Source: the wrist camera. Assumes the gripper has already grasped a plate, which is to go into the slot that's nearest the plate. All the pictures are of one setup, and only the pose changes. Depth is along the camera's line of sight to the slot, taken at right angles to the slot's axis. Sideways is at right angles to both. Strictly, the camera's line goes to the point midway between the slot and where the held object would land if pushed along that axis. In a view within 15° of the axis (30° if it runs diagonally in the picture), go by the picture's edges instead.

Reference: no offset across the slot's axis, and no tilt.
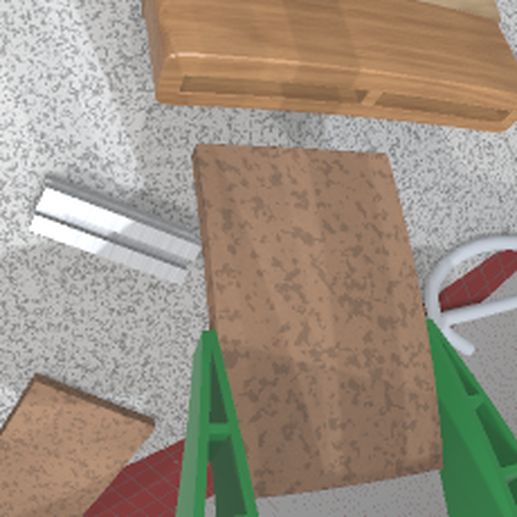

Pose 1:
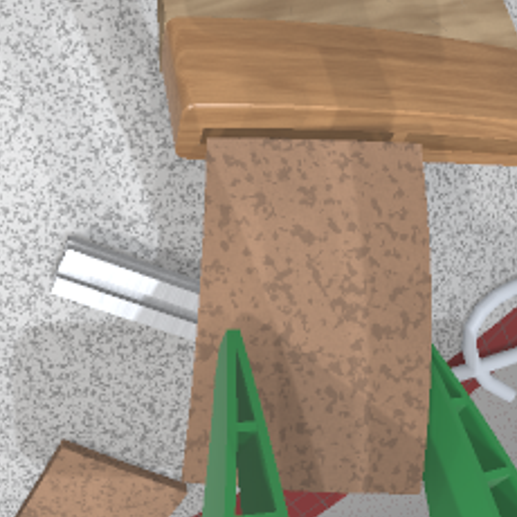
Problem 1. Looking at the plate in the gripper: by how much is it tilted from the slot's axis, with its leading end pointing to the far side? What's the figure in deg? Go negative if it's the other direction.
-9

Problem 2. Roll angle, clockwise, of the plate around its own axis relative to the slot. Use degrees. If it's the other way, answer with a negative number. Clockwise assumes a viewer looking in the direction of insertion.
-14

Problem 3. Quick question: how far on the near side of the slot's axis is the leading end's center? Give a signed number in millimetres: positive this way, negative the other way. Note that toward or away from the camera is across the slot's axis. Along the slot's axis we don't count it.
6.6

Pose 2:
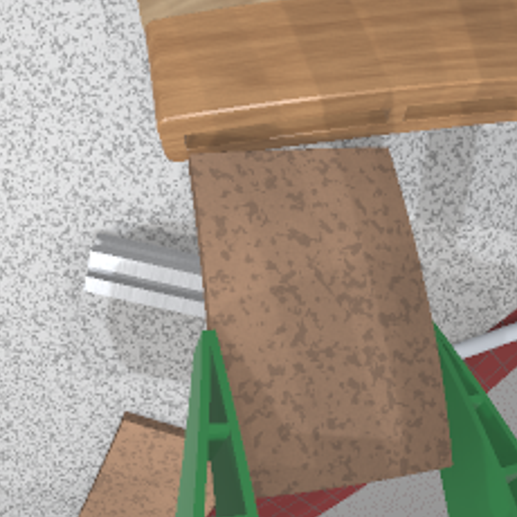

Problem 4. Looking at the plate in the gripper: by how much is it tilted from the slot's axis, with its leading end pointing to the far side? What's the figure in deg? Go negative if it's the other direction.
1

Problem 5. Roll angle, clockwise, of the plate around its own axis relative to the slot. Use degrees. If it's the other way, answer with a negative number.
11

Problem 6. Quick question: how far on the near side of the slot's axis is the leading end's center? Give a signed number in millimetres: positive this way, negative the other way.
-3.1
